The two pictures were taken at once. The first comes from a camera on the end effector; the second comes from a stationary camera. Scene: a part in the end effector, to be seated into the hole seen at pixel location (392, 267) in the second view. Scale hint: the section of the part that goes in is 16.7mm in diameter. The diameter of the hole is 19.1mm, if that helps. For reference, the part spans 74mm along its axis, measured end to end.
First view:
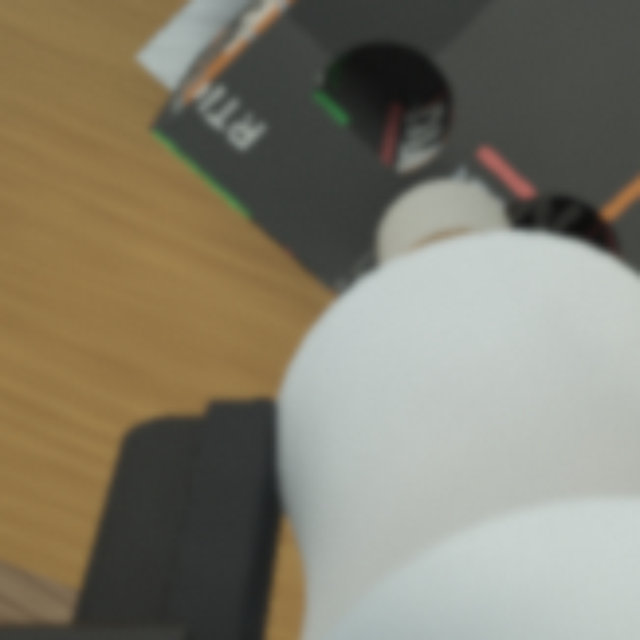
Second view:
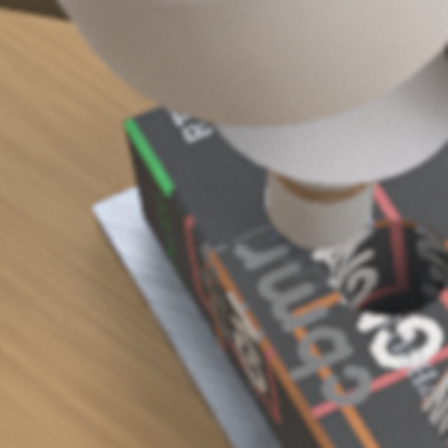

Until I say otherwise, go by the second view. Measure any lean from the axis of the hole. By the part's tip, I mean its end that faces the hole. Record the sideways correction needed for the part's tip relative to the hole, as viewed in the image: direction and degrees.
Right, 8°
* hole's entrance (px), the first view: (549, 261)
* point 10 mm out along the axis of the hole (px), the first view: (553, 304)
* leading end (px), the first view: (440, 226)
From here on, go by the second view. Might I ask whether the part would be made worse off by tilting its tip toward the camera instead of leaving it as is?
No
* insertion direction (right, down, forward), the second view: [0.05, 0.65, 0.76]
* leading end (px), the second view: (317, 216)
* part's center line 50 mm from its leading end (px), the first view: (509, 511)
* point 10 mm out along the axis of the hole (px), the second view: (387, 228)
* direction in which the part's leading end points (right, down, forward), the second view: [-0.10, 0.61, 0.79]
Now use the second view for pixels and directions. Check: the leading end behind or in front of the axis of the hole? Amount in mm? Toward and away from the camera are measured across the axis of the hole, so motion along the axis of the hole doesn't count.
behind, 10.9 mm
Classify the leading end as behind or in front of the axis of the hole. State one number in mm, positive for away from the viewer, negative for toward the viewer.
10.9
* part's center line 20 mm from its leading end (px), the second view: (325, 143)
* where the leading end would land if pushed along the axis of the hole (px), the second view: (318, 221)
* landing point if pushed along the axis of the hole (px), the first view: (440, 221)
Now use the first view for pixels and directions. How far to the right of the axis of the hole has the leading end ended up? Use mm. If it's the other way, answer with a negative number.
-14.0
